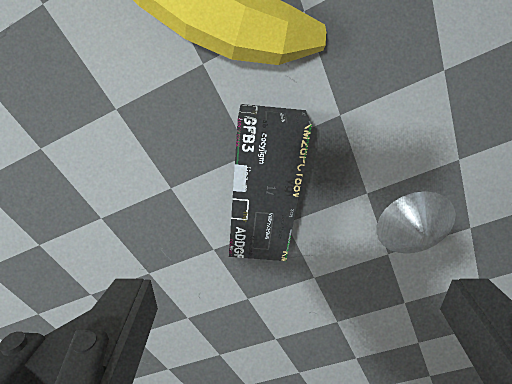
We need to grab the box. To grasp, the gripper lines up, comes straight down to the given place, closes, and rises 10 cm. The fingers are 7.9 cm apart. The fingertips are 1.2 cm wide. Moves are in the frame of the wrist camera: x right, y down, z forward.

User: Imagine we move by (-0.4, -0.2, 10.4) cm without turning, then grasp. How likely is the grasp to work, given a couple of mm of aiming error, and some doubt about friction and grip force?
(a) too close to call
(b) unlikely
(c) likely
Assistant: c

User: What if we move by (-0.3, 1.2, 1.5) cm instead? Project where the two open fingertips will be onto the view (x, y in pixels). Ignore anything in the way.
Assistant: (161, 316) and (407, 317)

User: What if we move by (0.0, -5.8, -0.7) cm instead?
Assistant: (146, 74) and (461, 70)

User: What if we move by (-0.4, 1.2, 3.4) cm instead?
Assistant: (172, 296) and (380, 296)

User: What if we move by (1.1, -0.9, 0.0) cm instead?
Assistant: (195, 260) and (485, 259)
